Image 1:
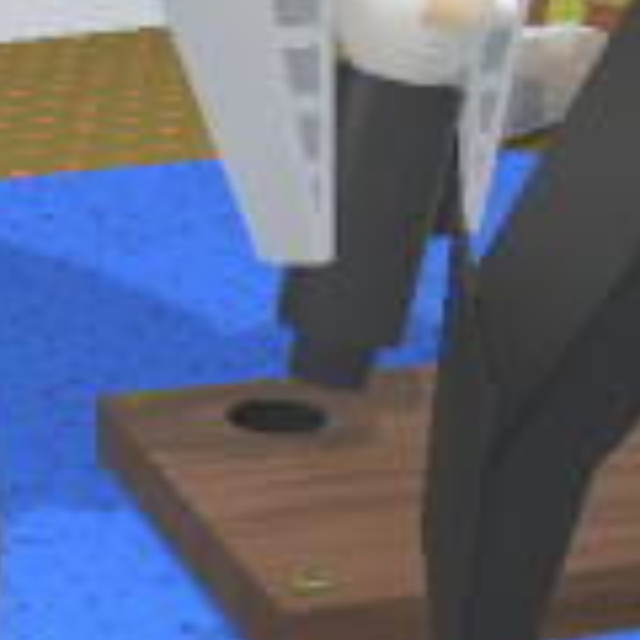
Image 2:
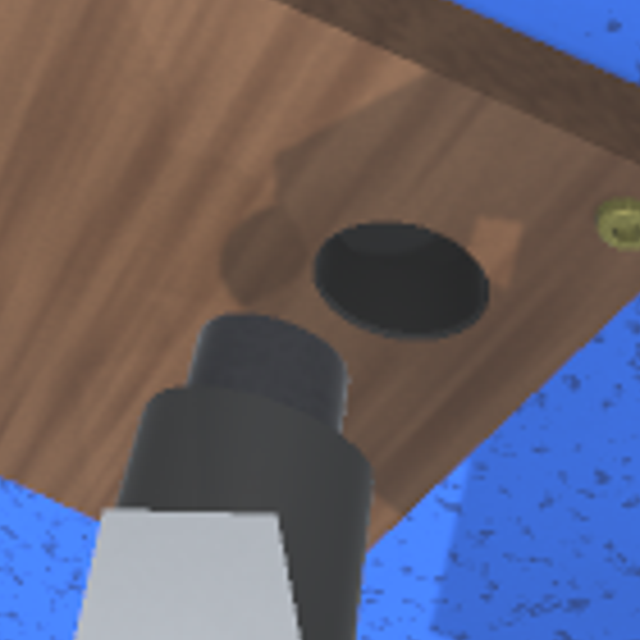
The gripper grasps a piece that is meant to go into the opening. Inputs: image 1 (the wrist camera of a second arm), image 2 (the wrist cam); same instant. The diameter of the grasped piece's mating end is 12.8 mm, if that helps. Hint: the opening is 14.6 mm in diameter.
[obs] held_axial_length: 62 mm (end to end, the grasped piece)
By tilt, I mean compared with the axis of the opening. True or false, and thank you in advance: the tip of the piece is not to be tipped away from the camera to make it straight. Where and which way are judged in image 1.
False
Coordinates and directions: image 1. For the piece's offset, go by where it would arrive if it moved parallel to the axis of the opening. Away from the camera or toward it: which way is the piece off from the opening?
toward
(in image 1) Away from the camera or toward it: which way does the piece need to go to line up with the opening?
away
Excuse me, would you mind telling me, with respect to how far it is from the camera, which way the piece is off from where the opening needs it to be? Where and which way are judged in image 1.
Too near the camera
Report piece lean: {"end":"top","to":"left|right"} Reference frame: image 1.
{"end":"top","to":"right"}
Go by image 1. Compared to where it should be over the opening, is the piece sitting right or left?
right
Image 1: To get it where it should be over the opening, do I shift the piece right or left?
left
